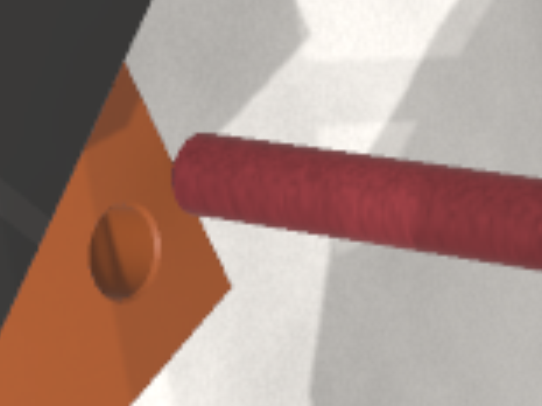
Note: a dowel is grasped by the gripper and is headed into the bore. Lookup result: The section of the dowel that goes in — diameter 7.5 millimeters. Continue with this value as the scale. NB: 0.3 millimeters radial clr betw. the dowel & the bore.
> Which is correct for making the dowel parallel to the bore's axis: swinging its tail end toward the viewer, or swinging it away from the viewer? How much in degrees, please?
Toward, 2.8 degrees

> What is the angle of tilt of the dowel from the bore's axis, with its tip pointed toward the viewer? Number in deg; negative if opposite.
2.8

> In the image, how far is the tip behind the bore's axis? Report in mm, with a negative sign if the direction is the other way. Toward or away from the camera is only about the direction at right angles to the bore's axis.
6

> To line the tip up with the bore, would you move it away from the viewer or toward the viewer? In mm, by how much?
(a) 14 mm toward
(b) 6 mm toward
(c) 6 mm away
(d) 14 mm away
b

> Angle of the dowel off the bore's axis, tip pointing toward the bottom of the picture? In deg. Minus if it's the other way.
-4.8

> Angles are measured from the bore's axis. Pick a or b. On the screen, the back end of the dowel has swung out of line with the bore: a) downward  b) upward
a

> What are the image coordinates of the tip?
(194, 172)

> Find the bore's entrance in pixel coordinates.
(125, 252)

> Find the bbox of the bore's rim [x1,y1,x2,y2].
[92, 205, 157, 298]

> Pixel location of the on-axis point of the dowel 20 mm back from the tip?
(376, 200)

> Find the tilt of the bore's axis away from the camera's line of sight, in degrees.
46.7 degrees

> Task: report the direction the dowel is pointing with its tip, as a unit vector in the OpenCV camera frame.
[-0.86, -0.10, 0.50]

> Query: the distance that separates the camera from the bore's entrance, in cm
18.5 cm

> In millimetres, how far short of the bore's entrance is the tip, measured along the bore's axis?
2 mm

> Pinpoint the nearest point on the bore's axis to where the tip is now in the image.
(141, 253)

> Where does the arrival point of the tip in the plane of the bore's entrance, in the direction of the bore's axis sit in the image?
(178, 172)
